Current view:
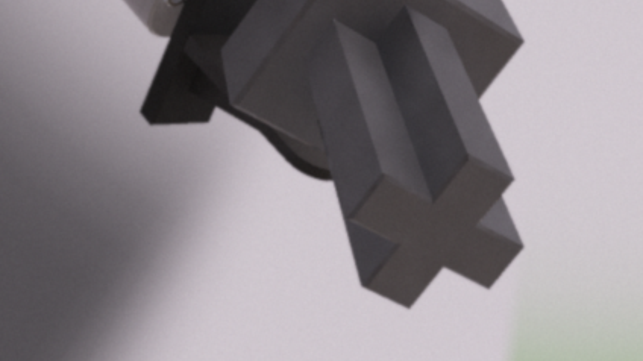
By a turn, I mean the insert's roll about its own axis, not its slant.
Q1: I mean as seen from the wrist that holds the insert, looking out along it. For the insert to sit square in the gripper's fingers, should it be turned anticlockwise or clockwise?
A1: Clockwise
